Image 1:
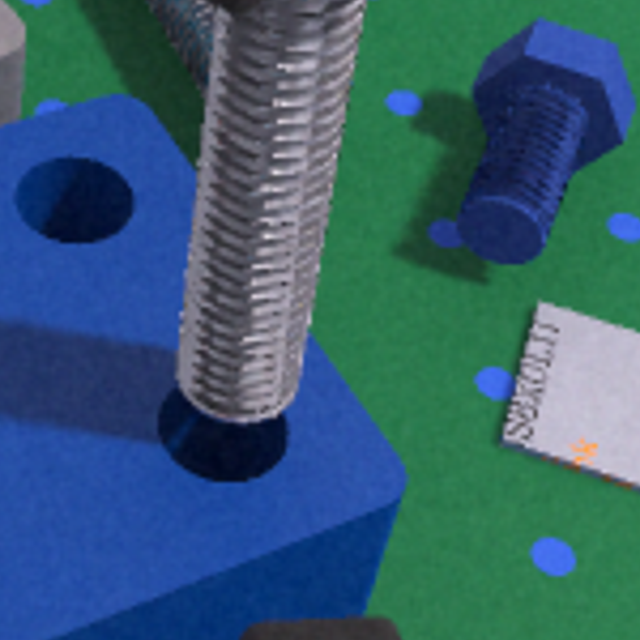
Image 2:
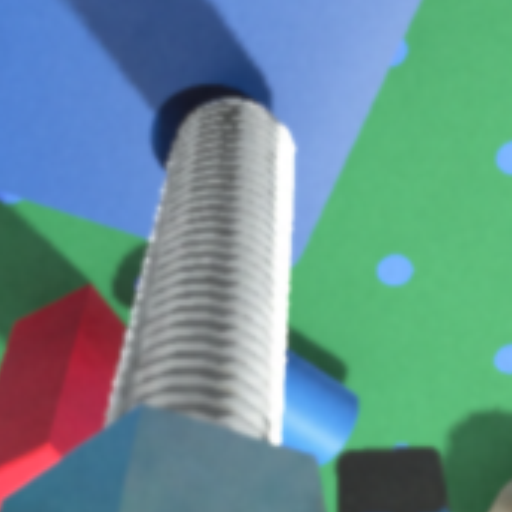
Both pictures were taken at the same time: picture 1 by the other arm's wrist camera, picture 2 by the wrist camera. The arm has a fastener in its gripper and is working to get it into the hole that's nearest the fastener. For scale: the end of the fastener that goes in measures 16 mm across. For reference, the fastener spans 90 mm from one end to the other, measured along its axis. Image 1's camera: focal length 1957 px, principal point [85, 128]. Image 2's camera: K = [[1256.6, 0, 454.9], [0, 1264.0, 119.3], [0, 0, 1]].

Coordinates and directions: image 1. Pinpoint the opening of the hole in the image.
[223, 427]
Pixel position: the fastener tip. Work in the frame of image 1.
[236, 377]
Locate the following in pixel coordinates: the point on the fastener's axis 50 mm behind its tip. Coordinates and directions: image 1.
[278, 87]
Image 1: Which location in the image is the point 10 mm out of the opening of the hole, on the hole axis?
[232, 379]
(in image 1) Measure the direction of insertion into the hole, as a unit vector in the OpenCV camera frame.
[-0.07, 0.71, 0.70]
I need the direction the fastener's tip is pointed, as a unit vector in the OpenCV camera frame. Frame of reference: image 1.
[-0.04, 0.72, 0.69]
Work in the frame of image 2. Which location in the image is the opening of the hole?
[212, 138]
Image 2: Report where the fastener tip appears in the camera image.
[233, 150]
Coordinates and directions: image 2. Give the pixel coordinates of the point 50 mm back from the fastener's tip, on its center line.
[202, 368]
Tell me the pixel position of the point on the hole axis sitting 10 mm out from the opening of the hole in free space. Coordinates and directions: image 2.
[207, 173]
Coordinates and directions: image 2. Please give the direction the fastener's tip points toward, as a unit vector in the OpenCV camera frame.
[-0.10, -0.41, 0.91]
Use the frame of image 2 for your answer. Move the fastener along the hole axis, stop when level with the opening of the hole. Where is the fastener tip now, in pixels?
[236, 129]
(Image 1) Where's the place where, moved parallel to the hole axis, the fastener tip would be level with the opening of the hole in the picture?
[230, 406]
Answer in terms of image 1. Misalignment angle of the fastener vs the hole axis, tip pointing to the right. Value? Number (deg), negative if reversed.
2
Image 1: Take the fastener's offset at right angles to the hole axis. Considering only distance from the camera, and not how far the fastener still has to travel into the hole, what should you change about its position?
Move it closer to the camera
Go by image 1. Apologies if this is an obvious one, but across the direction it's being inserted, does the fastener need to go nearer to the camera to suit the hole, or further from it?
nearer
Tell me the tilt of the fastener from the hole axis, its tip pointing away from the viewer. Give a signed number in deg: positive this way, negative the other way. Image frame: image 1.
0
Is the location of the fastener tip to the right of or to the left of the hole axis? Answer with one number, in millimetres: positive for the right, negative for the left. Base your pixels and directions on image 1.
0.4
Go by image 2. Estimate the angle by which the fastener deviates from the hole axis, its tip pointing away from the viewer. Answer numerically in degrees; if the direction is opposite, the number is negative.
2
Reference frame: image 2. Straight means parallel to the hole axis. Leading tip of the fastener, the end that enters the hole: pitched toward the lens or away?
Away
